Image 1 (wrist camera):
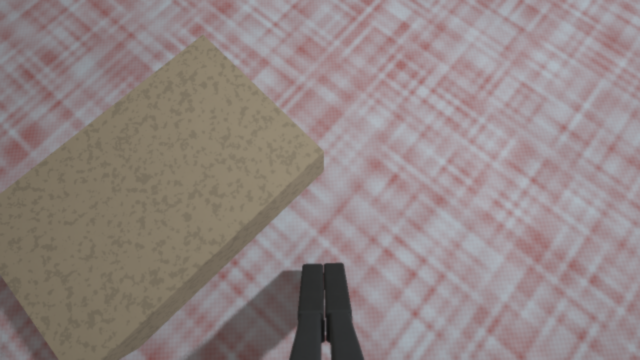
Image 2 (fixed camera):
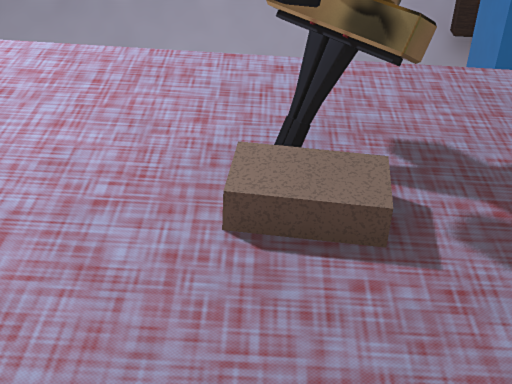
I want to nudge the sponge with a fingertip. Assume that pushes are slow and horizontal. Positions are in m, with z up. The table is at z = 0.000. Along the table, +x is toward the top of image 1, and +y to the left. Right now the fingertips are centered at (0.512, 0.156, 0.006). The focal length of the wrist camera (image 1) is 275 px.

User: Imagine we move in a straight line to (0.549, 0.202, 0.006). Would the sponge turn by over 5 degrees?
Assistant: Yes
